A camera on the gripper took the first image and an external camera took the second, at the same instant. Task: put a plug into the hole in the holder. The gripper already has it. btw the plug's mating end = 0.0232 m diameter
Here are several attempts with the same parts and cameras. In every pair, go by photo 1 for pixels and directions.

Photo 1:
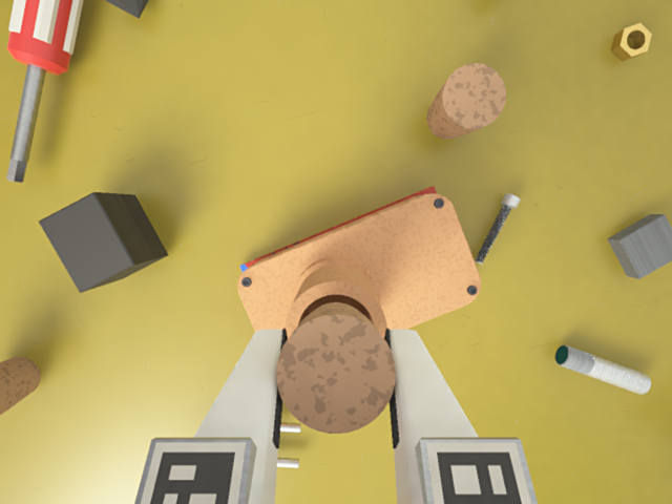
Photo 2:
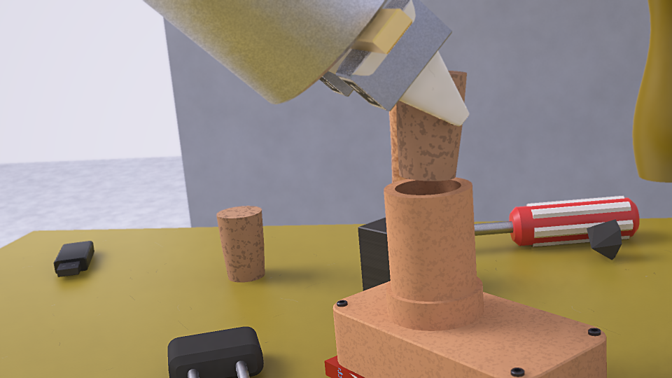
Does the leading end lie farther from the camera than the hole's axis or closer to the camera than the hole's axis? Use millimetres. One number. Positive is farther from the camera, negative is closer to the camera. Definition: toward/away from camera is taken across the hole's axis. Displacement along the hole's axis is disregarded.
0.0
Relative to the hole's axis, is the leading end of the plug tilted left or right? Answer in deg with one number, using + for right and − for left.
0
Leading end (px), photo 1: [336, 336]
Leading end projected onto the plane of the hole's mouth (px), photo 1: [336, 332]

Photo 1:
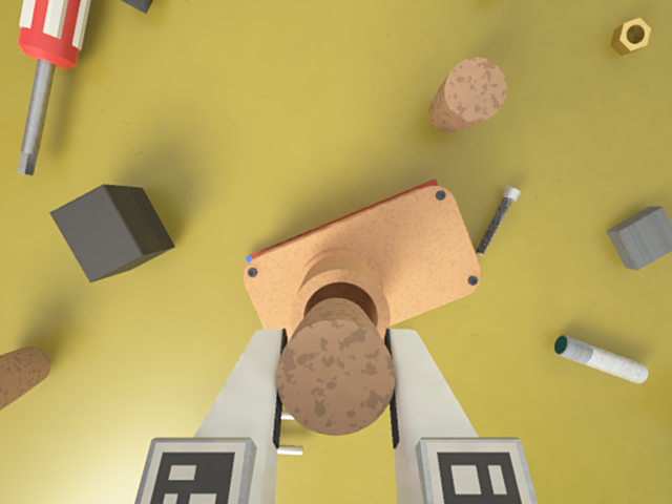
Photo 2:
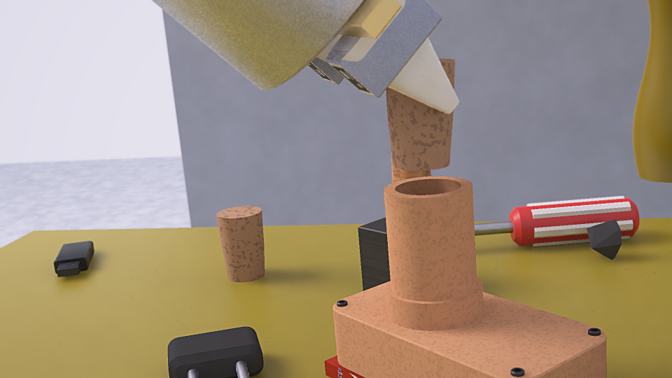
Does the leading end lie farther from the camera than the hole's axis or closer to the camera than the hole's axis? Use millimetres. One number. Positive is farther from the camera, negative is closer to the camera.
1.6
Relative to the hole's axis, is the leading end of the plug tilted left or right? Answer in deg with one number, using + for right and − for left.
0
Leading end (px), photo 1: [336, 331]
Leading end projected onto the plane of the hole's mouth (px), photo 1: [336, 323]

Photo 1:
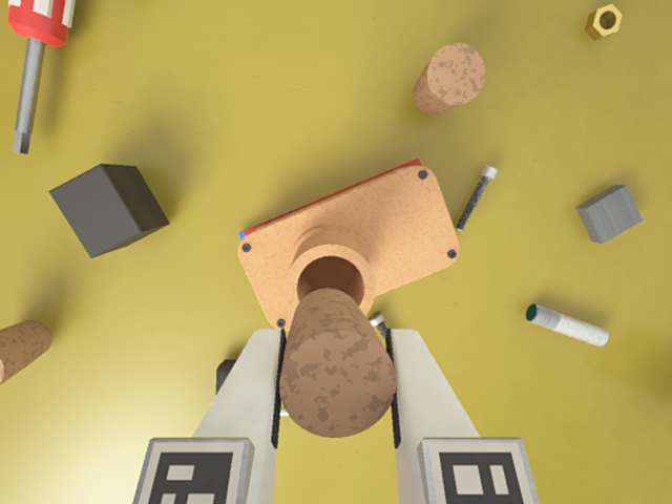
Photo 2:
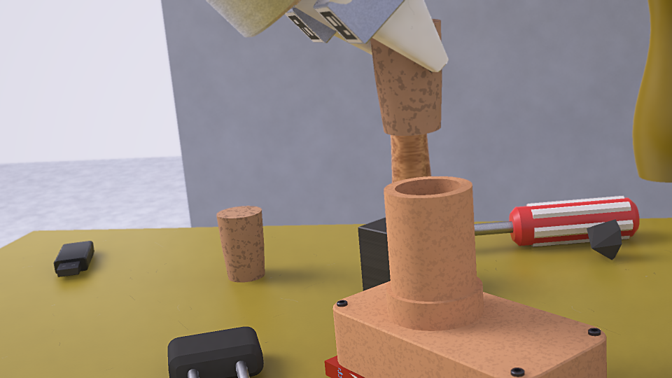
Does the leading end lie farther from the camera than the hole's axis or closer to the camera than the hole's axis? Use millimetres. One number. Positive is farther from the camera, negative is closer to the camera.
3.8
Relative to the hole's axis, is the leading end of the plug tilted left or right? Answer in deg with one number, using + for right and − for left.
-3
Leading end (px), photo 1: [327, 320]
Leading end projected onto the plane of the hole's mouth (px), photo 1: [326, 299]

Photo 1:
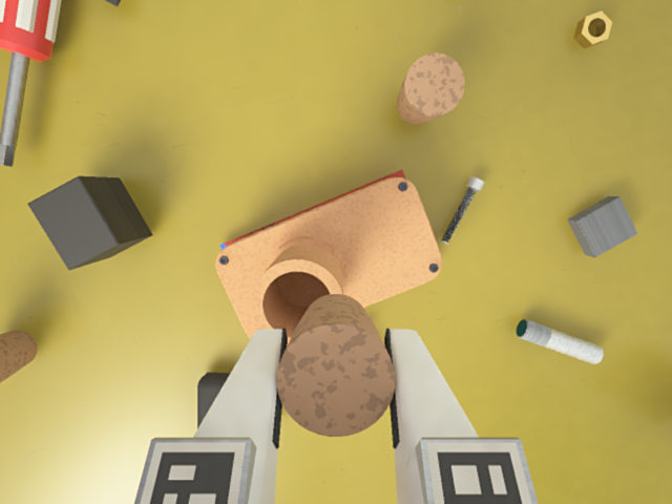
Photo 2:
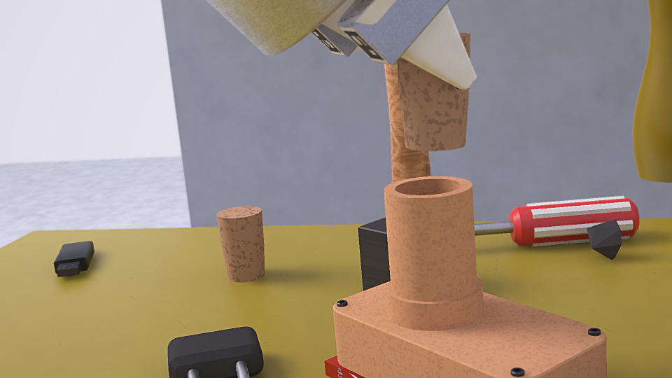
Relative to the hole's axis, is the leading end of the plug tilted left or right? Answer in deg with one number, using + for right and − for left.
0
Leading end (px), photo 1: [336, 326]
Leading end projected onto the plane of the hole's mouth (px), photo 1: [336, 309]

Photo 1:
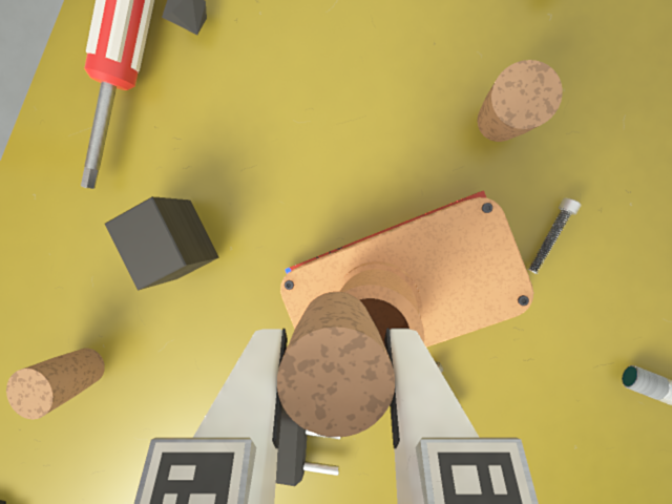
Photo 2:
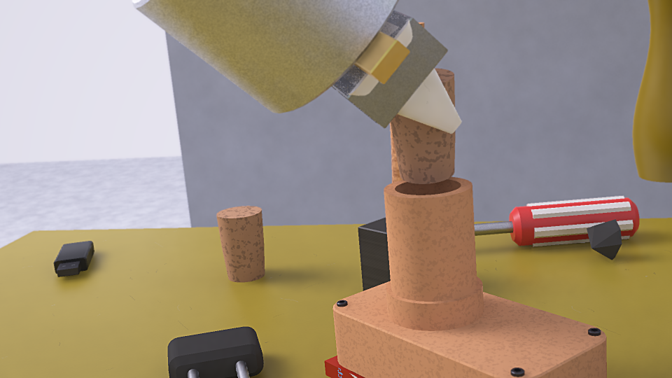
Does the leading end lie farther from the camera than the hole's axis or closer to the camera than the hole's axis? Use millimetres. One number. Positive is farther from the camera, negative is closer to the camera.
-0.6
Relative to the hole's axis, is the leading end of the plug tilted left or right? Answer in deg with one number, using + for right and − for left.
-9
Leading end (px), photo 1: [336, 324]
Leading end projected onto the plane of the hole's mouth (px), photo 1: [337, 322]
